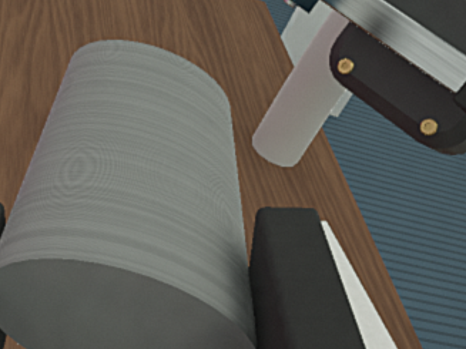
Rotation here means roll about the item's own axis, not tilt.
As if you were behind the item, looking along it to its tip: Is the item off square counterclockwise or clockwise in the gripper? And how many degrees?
clockwise, 20 degrees
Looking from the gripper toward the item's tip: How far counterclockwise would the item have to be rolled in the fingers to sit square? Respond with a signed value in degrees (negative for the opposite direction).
+20
